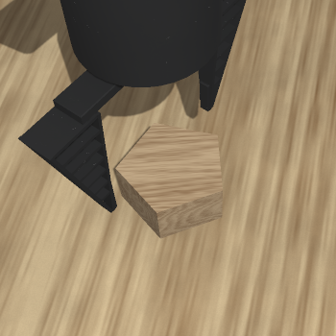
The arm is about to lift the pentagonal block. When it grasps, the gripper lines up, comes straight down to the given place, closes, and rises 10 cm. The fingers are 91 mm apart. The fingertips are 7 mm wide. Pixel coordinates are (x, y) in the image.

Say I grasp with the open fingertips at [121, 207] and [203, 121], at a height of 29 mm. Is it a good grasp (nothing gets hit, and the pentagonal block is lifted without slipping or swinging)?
Yes
